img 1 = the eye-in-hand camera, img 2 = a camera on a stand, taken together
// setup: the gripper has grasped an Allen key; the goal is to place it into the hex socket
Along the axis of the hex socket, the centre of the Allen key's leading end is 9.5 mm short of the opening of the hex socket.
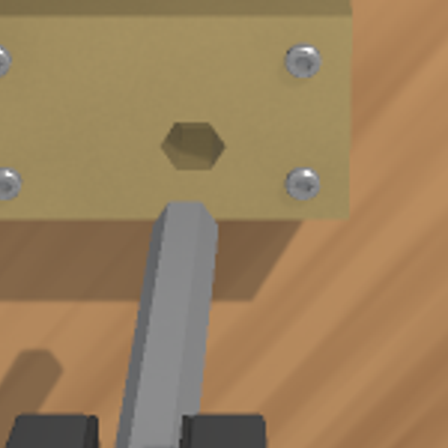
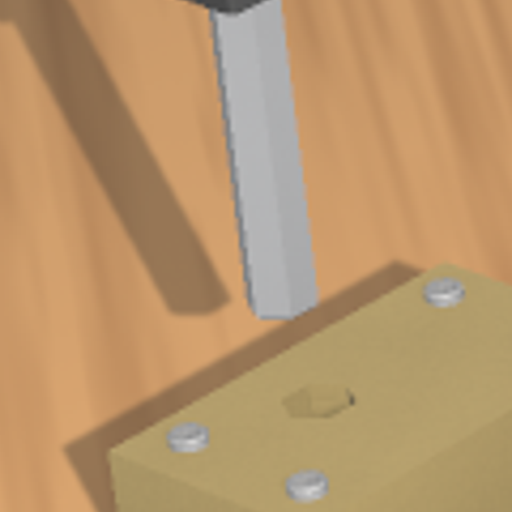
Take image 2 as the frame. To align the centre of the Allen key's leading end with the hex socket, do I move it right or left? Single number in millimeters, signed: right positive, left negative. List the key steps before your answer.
Leading end at (283, 306), hex socket at (318, 401)
Gap along the axis ≈ 9.5 mm
Pushed straight in, it lands at (294, 390)
Its miss has a component of 22.0 px left
Scale that way ≈ 10.32 px/mm
Offset = 22.0 / 10.32 = 2.1 mm
=> 2.1
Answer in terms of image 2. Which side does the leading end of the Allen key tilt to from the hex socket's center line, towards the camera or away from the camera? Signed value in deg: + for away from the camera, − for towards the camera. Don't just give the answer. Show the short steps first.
If it were straight, the Allen key would be seen about 62° from end-on
It's seen about 63° from end-on
Its rear end leans 63 - 62 = 1° away from the camera, so its leading end points towards the camera
=> -1
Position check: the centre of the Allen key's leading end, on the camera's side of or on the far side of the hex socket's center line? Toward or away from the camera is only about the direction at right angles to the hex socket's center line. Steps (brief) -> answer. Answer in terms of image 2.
Image 2: leading end at (283, 306), hex socket at (318, 401)
Image 1: leading end at (186, 223), hex socket at (192, 146)
Let g be the gap along the axis, d the offset away from image 2's camera, and s the offset to the right in image 2
s ≈ -2.1 mm
In image 2 it looks 9.7 mm out along the axis: 0.88 g + 0.48 d = 9.7
In image 1 it looks 0.3 mm across the axis (right is positive): -0.54 d - 0.84 s = 0.3
Solving: g = 9.5 mm, d = 2.7 mm
=> Far side
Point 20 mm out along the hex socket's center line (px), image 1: (179, 259)
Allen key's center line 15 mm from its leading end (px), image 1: (173, 317)
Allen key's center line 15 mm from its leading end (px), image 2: (265, 169)
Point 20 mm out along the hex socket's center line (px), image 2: (294, 221)
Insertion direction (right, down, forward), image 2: [0.04, 0.90, 0.44]
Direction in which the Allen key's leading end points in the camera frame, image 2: [0.04, 0.90, 0.43]
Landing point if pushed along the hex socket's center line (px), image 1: (192, 172)
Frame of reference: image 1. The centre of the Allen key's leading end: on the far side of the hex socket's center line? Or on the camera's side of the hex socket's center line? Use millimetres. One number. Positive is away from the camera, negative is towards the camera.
3.5
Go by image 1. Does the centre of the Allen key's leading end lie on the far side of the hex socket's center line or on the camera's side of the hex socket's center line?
Far side
